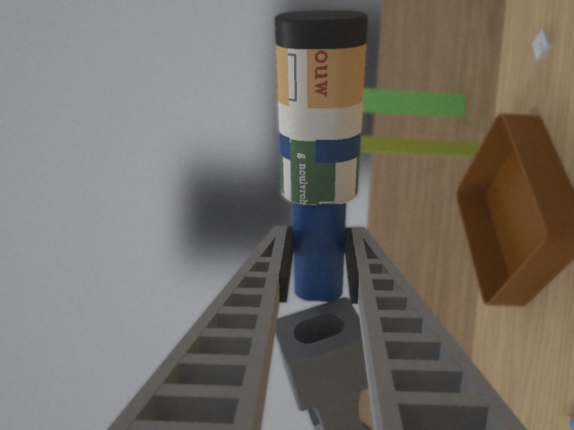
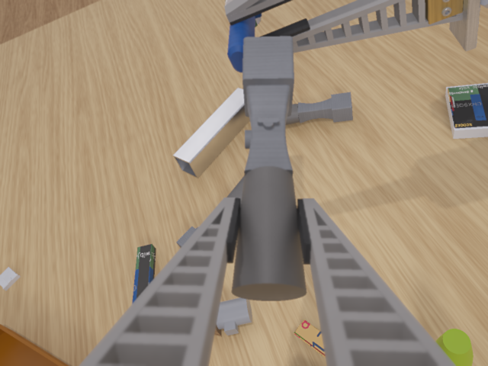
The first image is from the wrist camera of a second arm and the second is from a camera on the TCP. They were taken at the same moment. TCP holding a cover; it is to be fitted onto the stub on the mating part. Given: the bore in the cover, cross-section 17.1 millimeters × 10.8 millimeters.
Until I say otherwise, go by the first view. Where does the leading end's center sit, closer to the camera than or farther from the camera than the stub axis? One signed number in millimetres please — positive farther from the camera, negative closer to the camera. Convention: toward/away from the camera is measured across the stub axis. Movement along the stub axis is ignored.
-13.7
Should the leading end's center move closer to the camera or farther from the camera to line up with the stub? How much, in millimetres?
farther, 13.7 mm
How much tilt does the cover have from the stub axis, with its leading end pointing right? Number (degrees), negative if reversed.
-8.9
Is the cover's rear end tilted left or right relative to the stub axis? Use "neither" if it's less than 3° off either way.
right
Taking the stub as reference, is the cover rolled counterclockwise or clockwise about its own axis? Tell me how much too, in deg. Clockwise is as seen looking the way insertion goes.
clockwise, 18.0°
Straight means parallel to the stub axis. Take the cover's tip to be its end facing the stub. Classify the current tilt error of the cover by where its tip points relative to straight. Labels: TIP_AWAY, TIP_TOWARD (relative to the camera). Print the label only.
TIP_TOWARD
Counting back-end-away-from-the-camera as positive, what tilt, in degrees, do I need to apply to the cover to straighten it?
-2.6 degrees
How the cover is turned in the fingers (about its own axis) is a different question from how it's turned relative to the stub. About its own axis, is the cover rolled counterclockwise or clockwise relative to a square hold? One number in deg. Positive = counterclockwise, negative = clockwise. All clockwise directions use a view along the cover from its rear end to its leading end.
-0.1
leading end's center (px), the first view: (318, 327)
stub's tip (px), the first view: (318, 295)
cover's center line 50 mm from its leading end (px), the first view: (338, 422)
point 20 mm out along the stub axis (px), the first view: (318, 338)
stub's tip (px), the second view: (240, 62)
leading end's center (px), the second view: (268, 58)
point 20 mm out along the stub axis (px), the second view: (238, 91)
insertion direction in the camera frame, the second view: [0.03, -0.83, 0.56]
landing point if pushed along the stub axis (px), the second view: (268, 54)
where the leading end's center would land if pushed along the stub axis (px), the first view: (318, 322)
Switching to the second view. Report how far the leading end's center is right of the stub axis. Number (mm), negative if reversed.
12.9
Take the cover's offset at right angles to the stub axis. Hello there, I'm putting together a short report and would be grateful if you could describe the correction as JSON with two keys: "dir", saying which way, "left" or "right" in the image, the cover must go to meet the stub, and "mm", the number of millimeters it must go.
{"dir": "left", "mm": 12.9}
